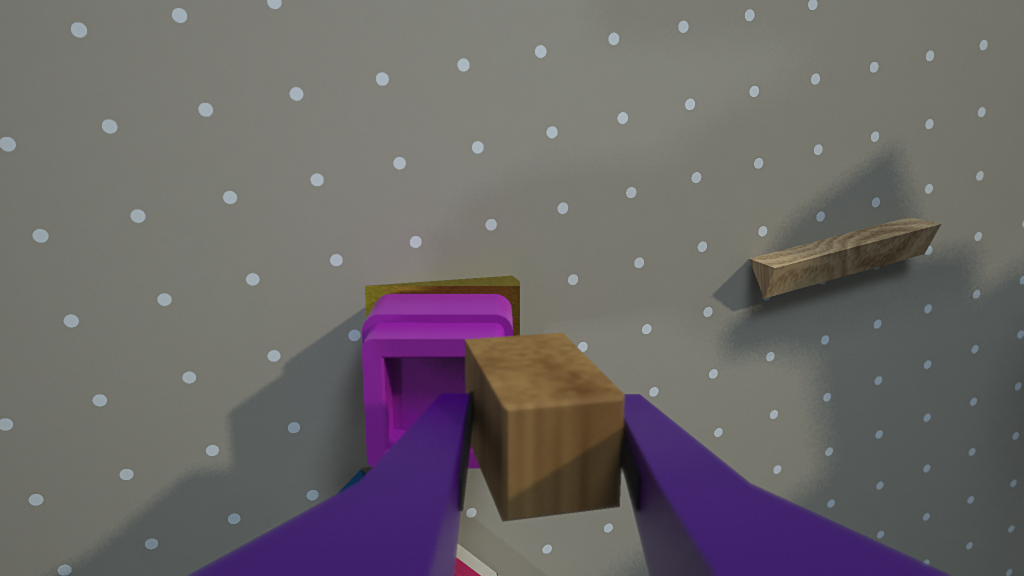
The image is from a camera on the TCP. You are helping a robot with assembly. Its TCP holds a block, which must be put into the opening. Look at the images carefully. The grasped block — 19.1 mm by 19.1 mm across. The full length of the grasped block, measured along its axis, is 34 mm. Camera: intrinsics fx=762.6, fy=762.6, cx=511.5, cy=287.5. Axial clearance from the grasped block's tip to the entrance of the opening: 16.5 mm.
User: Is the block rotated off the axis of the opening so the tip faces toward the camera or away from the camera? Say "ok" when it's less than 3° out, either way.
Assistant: ok
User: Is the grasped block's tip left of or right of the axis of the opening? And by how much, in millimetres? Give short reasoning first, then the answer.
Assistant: Tip at [513, 381], opening at [434, 405]
Gap along the axis ≈ 16.5 mm
Pushed straight in, it lands at [512, 352]
Its miss has a component of 72.4 px right
Scale that way ≈ 4.63 px/mm
Offset = 72.4 / 4.63 = 15.6 mm
Answer: 15.6 mm right
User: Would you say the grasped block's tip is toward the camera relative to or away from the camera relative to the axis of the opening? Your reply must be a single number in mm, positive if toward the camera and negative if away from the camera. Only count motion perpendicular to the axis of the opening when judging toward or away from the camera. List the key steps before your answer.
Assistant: Tip at [513, 381], opening at [434, 405]
Gap along the axis ≈ 16.5 mm
Pushed straight in, it lands at [512, 352]
Its miss has a component of 59.1 px toward the camera
Scale that way ≈ 4.32 px/mm
Offset = 59.1 / 4.32 = 13.7 mm
Answer: 13.7
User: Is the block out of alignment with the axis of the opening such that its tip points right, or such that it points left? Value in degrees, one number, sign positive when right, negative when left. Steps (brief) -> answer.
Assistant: Tip at [513, 381]
30 mm back along its center line: [558, 449]
If it were straight, that would be at [516, 454]
The difference has a component of 41.0 px right
At about 6.39 px/mm, that's 41.0 / 6.39 = 6.4 mm
Its back end leans asin(6.4 / 30) = 12° that way, so its tip points left
Answer: -12
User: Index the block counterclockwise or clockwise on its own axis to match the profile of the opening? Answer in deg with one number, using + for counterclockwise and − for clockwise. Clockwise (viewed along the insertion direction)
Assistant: 0
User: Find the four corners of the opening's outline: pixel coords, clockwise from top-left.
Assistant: [383, 359], [483, 359], [483, 450], [387, 450]
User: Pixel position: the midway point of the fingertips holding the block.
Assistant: [540, 405]
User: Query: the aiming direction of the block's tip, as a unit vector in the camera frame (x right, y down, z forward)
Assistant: [-0.23, -0.24, 0.94]
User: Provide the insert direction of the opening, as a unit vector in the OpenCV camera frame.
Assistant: [-0.02, -0.26, 0.97]
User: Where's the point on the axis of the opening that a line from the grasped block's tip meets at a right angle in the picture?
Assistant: [427, 439]
